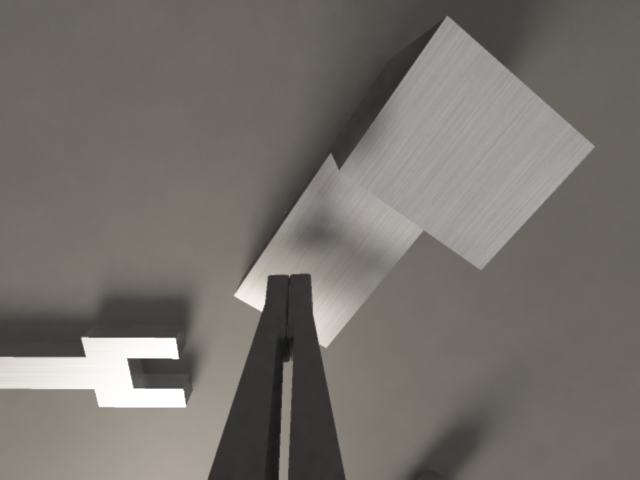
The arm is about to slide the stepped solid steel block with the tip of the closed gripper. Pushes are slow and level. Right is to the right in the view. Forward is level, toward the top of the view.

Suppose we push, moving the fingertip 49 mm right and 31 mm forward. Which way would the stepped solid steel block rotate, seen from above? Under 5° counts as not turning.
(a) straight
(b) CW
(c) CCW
c
